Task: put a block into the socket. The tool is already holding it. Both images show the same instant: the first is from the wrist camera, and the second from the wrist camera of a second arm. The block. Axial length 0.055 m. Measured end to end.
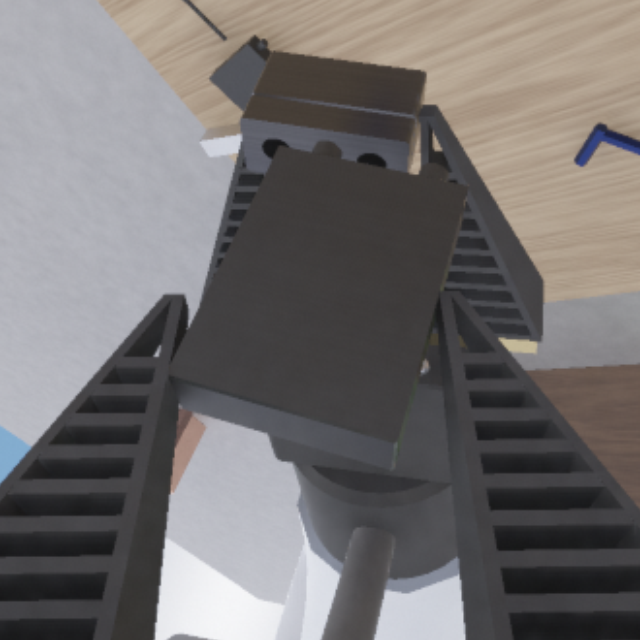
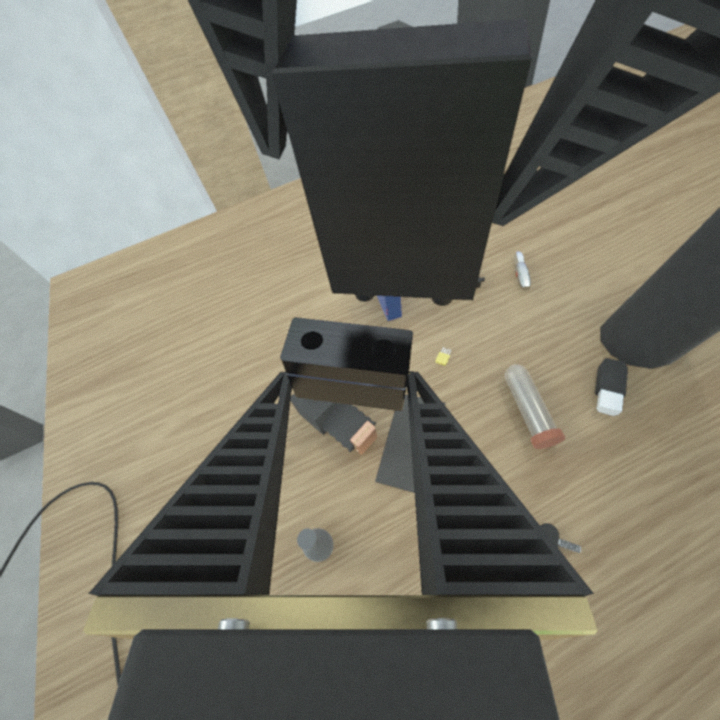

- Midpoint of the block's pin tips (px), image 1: (381, 160)
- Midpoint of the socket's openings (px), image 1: (323, 157)
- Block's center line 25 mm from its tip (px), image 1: (341, 265)
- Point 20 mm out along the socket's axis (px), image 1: (299, 228)
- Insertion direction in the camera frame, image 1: [0.22, -0.78, 0.59]
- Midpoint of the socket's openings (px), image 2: (347, 344)
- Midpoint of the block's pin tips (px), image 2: (402, 297)
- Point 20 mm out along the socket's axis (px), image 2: (342, 296)
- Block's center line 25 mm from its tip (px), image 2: (401, 219)
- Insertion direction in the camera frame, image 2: [0.02, 0.53, 0.85]
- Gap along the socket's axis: 9.6 mm
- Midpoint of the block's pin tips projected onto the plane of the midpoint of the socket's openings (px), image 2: (400, 319)
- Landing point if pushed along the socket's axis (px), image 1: (390, 126)
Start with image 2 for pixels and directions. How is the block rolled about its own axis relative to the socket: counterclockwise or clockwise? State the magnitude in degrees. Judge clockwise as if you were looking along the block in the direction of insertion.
0 degrees
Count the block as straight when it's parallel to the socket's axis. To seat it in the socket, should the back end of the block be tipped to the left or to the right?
right
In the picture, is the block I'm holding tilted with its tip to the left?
No
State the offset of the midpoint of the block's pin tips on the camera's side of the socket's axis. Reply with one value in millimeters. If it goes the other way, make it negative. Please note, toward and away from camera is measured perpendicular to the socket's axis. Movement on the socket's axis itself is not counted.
-9.0
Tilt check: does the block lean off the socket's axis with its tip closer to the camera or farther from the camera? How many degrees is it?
2 degrees farther
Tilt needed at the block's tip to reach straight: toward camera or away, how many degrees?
Toward, 2°
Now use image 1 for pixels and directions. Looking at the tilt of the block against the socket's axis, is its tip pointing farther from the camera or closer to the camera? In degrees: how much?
4 degrees closer
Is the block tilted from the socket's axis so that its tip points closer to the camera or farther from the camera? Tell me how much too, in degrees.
4 degrees closer
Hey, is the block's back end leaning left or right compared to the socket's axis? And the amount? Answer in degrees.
4 degrees left
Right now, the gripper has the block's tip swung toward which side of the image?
Right
